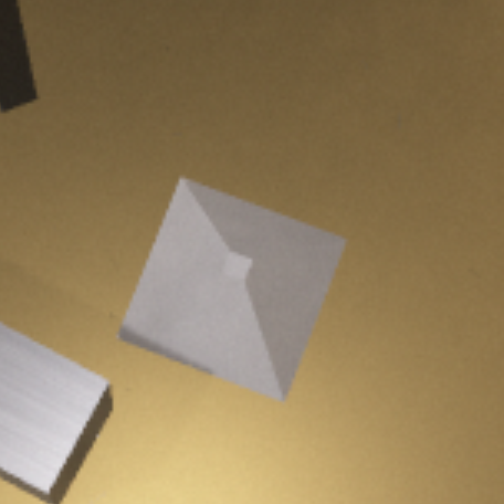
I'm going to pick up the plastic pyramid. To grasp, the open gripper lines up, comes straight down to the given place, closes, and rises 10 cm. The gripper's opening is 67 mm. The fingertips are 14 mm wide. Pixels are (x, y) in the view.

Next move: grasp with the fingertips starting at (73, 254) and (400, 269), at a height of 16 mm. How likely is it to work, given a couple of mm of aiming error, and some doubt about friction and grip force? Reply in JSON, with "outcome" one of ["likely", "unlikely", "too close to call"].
{"outcome": "unlikely"}
